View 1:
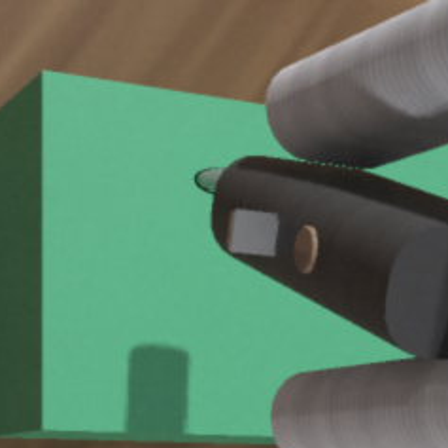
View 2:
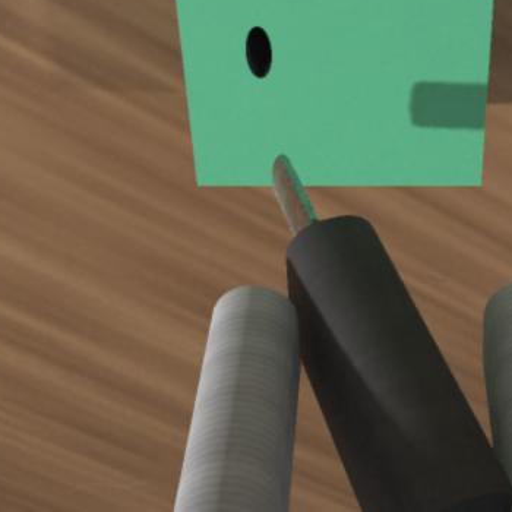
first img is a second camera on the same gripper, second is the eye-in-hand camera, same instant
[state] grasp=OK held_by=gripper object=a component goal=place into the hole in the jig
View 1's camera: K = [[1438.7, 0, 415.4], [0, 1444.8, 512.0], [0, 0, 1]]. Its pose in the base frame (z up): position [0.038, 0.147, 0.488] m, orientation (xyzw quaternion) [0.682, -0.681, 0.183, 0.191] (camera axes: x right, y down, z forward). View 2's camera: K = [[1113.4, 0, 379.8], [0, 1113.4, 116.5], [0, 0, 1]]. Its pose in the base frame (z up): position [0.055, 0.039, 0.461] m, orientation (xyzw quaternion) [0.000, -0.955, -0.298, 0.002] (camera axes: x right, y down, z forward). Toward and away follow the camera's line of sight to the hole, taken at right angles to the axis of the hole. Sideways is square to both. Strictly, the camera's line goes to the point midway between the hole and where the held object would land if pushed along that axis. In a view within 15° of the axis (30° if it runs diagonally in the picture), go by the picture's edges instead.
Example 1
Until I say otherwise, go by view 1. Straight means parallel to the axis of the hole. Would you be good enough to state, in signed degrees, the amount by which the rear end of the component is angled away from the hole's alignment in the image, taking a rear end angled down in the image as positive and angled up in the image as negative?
+17°
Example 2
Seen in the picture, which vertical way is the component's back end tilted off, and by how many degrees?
Down, 17°
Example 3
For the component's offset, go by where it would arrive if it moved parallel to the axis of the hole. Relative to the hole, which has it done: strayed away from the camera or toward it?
toward
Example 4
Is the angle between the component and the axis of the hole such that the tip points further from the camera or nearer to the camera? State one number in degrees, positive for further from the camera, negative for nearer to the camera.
+10
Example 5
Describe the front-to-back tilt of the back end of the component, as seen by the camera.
Leaning toward the camera
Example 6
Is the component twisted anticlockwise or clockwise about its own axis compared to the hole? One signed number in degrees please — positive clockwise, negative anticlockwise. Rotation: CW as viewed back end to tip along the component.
0
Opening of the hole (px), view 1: x=225, y=182
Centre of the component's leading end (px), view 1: x=228, y=181
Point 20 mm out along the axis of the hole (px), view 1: x=326, y=135
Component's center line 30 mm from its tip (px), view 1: x=400, y=256
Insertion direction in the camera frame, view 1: [-0.51, -0.01, 0.86]
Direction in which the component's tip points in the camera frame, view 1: [-0.47, -0.34, 0.81]
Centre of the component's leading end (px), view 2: x=282, y=176
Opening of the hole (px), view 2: x=258, y=52
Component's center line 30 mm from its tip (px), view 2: x=397, y=425
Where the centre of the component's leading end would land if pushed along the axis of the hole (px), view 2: x=291, y=97
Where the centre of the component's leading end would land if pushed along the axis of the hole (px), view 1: x=169, y=209
